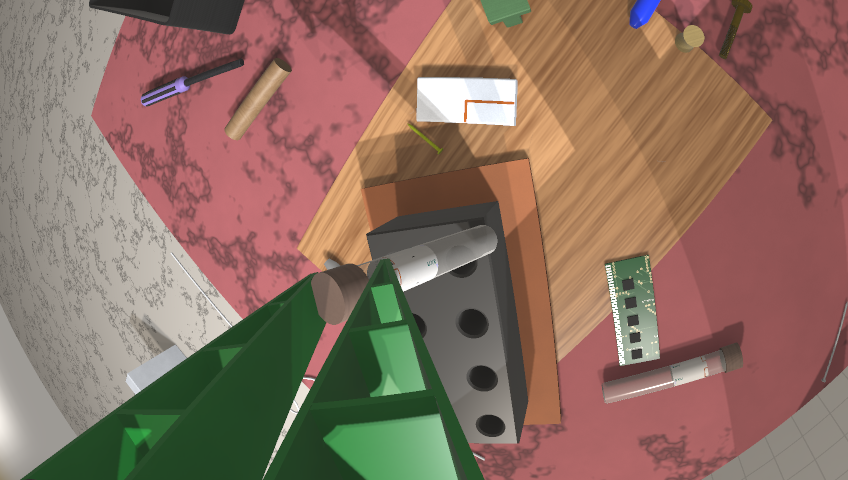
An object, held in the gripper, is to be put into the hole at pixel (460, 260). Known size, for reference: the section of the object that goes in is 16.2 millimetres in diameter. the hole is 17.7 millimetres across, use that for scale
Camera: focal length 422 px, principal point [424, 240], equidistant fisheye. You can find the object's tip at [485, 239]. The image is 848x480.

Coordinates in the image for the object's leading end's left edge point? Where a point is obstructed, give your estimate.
[473, 237]

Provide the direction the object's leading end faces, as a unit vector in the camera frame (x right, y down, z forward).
[0.62, -0.20, 0.76]

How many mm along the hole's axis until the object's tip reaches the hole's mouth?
4 mm

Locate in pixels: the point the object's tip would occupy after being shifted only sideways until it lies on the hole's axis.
[458, 262]

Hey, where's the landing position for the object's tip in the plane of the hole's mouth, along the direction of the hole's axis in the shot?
[486, 237]

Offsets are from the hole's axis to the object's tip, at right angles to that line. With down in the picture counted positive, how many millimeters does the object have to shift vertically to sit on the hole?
15 mm

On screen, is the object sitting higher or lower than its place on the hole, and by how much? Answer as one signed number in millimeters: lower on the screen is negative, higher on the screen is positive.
+15 mm

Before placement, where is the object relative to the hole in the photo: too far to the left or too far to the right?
It's too far to the right.

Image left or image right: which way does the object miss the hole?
Image right

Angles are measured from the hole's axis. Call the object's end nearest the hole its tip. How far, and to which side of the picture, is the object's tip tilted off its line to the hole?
20° to the right

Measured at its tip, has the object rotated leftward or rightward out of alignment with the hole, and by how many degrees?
Rightward, 20°

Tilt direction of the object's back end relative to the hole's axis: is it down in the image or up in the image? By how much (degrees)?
up, 1 degree
